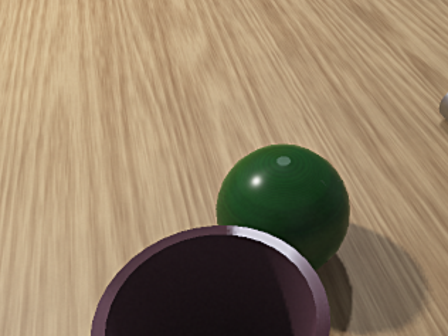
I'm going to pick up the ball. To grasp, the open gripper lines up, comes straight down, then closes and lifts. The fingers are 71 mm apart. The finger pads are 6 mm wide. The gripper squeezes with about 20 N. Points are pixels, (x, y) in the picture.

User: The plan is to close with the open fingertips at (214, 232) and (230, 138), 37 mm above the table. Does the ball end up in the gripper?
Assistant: No
